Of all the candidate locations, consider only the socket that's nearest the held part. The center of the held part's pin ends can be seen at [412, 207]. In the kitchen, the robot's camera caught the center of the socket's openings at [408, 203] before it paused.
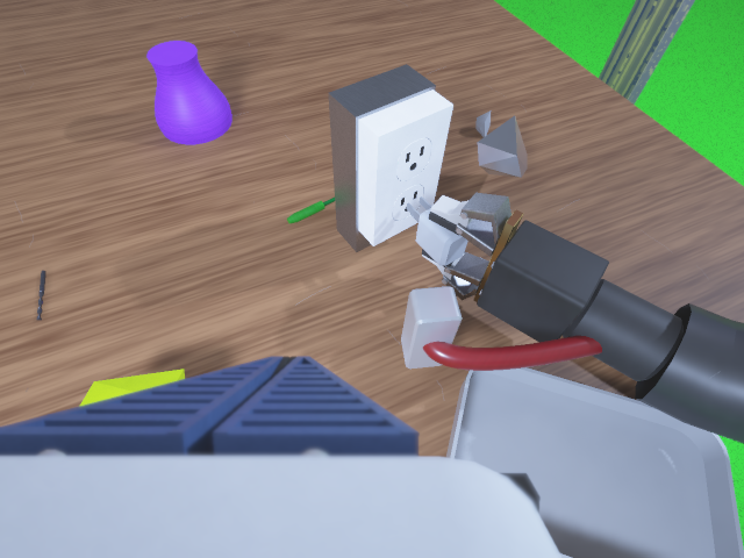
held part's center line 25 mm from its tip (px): [433, 226]
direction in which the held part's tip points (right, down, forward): [-0.58, -0.67, 0.46]
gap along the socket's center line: 6 mm
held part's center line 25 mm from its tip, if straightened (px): [433, 226]
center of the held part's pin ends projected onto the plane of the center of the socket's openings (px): [408, 202]
